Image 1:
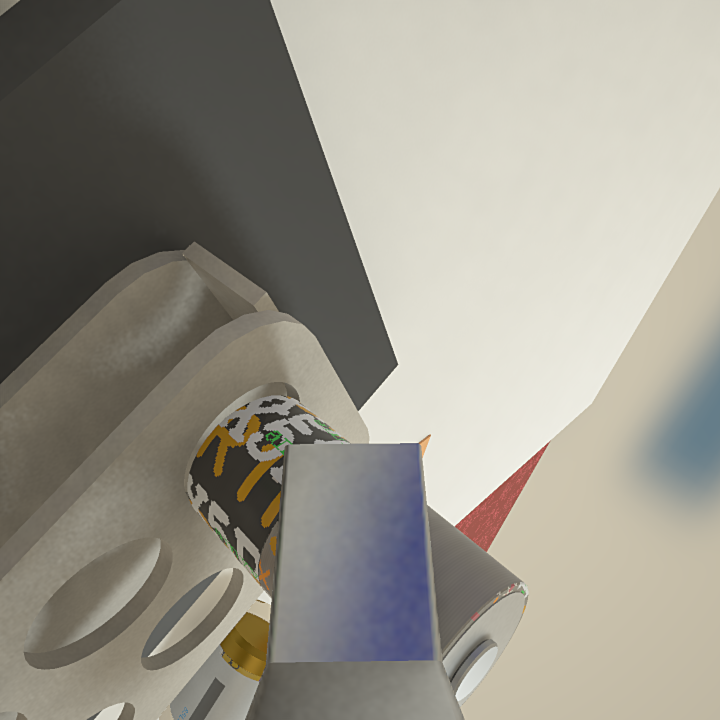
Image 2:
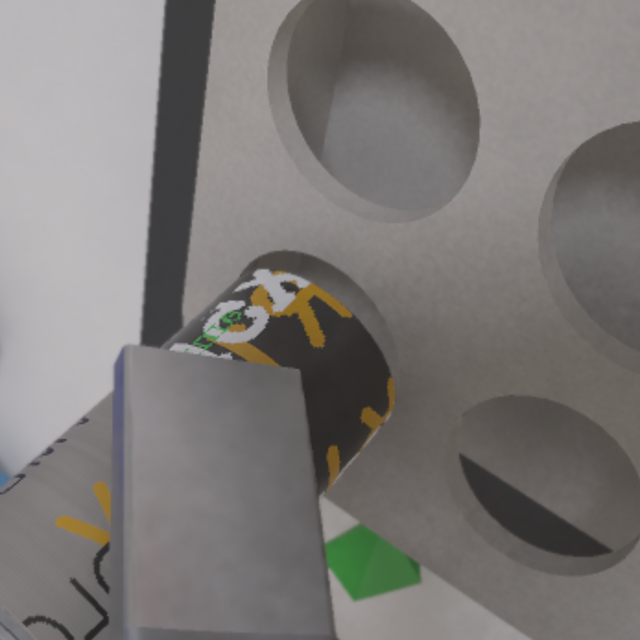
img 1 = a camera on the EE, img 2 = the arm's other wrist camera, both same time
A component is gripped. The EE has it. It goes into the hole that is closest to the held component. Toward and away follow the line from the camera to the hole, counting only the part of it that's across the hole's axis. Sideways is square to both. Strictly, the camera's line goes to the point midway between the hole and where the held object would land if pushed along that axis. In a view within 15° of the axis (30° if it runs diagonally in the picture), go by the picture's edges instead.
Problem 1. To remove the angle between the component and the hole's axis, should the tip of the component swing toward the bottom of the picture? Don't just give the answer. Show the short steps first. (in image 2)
Tip at (309, 353)
30 mm back along its center line: (146, 517)
If it were straight, that would be at (140, 486)
The difference has a component of 28.7 px toward the bottom of the picture
At about 9.2 px/mm, that's 28.7 / 9.2 = 3.1 mm
Its tail end leans asin(3.1 / 30) = 6° that way, so its tip points toward the top of the picture
So: Yes

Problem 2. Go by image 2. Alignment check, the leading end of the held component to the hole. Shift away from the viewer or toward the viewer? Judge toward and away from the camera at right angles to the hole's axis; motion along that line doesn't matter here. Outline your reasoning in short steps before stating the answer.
Image 2: tip at (309, 353), hole at (311, 345)
Image 1: tip at (252, 458), hole at (246, 444)
Let g be the gap along the axis, d the offset away from image 2's camera, and s the offset downward in image 2
s ≈ 0.6 mm
In image 2 it looks 0.9 mm out along the axis: 0.75 g + 0.66 d = 0.9
In image 1 it looks 2.4 mm out along the axis: 0.87 g - 0.44 d - 0.22 s = 2.4
Solving: g = 2.3 mm, d = -1.2 mm
So: Away

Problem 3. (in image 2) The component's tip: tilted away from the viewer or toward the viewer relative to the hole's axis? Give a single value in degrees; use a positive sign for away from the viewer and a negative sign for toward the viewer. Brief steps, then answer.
Tip at (309, 353)
30 mm back along its center line: (146, 517)
If it were straight, that would be at (140, 486)
The difference has a component of 17.9 px away from the viewer
At about 4.1 px/mm, that's 17.9 / 4.1 = 4.4 mm
Its tail end leans asin(4.4 / 30) = 8° that way, so its tip points toward the viewer
So: -8
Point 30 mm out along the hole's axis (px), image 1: (371, 554)
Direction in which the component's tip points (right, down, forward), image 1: [-0.67, -0.45, 0.59]
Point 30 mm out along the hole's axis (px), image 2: (147, 474)
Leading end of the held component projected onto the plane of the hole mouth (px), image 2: (319, 344)
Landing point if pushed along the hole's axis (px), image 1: (244, 450)

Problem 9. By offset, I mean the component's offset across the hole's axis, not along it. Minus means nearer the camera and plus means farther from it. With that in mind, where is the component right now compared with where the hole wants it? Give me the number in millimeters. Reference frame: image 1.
+0.8 mm

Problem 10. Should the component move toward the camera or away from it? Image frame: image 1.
toward
